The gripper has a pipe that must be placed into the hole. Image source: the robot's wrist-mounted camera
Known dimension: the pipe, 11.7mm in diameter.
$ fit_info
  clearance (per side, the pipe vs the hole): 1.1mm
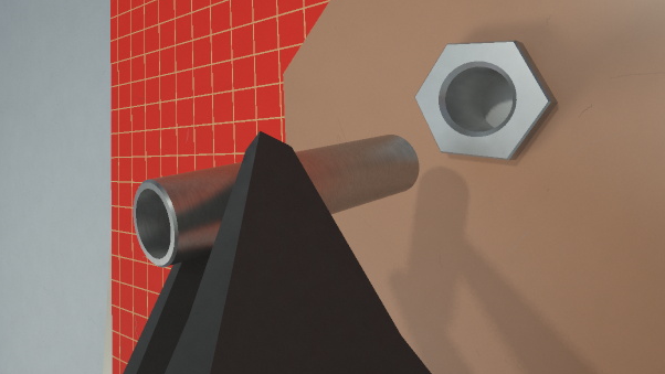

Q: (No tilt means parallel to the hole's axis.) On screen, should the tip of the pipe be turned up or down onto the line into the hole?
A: down
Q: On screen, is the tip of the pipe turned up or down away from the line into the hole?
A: up
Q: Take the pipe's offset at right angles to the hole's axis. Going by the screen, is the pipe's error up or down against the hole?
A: The error is down on the screen.
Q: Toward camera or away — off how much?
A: 9.5 mm away from the camera.
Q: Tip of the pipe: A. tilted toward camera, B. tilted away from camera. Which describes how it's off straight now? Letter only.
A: A
